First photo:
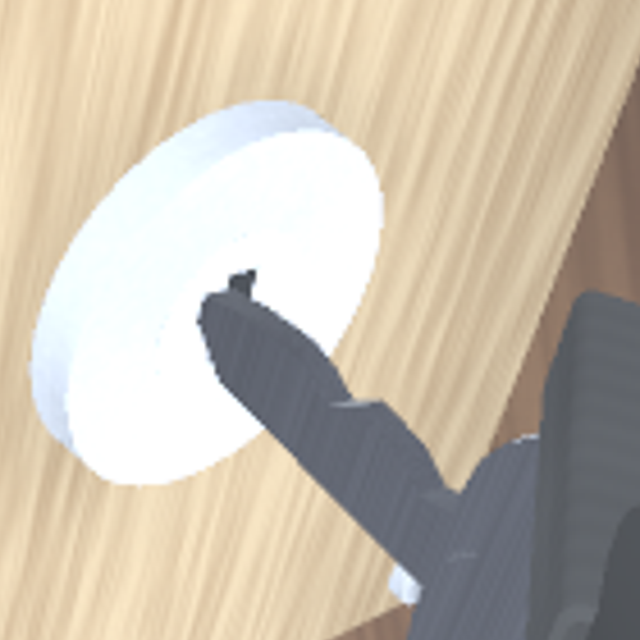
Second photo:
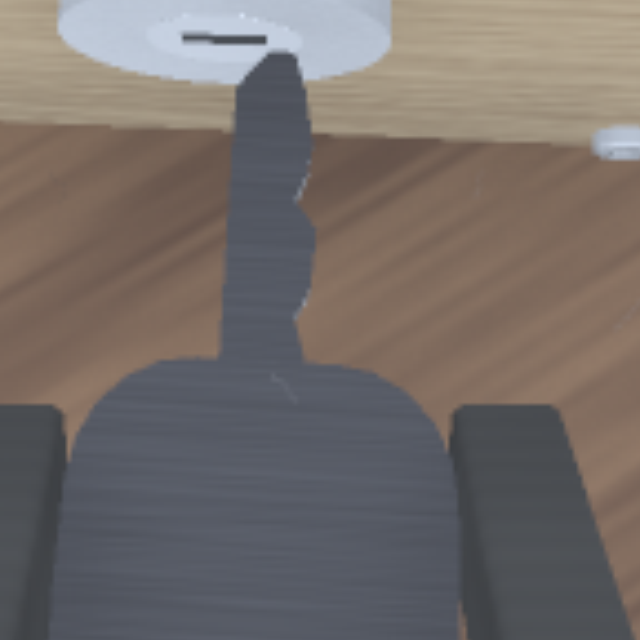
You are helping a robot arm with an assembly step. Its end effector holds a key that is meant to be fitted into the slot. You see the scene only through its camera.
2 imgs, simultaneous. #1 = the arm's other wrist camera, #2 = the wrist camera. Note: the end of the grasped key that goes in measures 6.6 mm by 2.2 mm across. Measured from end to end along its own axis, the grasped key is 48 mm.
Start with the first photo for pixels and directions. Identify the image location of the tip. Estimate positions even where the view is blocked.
x=215, y=304
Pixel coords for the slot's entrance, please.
x=232, y=315
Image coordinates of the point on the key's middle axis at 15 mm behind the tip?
x=372, y=462
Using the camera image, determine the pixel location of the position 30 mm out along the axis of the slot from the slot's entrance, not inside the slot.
x=573, y=600
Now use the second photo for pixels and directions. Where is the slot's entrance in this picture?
x=224, y=39
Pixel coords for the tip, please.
x=281, y=57
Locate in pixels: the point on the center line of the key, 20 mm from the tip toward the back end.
x=268, y=326
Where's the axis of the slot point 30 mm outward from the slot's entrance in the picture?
x=203, y=437
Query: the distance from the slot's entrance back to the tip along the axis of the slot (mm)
3.1
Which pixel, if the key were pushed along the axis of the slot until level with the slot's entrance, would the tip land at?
x=282, y=18
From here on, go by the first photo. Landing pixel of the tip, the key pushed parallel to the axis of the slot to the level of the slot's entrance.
x=179, y=275
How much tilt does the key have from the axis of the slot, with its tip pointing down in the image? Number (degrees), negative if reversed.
-4
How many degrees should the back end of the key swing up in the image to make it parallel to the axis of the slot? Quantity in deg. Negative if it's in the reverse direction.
4
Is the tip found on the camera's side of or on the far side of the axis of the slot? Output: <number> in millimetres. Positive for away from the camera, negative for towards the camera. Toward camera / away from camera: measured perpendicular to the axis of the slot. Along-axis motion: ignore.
-7.5
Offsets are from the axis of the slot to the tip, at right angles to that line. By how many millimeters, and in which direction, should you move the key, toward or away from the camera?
7.5 mm away from the camera
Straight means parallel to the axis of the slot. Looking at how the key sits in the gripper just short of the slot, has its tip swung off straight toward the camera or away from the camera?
Its tip has swung 4° away from the camera.
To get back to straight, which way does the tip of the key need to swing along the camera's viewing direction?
Toward the camera
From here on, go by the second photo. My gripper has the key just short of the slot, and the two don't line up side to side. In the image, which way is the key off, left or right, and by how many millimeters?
Right, 4.5 mm
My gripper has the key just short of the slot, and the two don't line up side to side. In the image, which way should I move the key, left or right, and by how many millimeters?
Left, 4.5 mm
